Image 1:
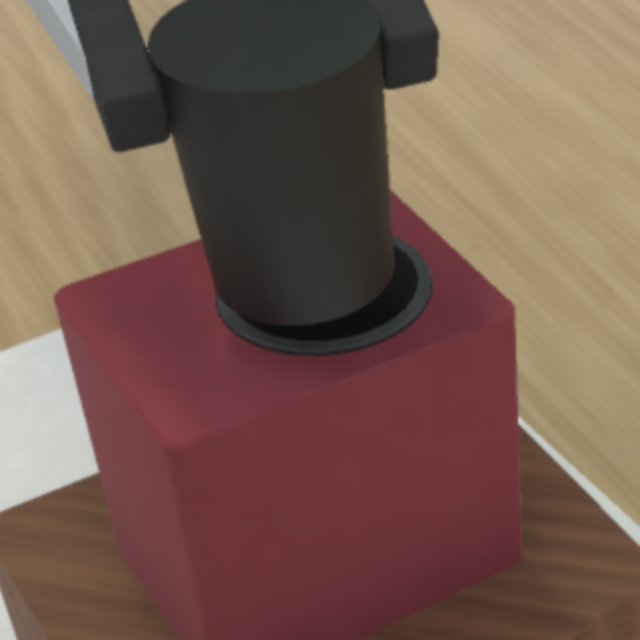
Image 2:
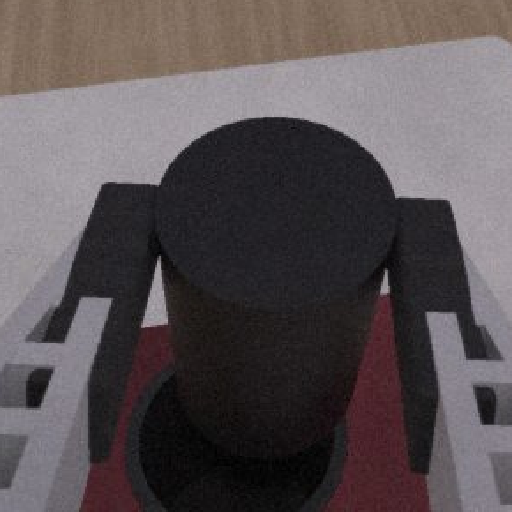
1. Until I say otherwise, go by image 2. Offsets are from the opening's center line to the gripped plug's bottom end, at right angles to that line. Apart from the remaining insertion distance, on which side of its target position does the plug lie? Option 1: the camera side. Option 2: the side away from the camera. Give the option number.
2
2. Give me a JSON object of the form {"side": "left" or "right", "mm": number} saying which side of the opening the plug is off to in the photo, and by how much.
{"side": "right", "mm": 5}
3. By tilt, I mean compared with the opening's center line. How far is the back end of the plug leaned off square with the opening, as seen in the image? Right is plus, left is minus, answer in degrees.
1.7°
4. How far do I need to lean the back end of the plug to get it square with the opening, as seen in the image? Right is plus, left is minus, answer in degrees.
-1.7°
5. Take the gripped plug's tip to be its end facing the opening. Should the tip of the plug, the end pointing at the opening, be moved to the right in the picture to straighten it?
Yes
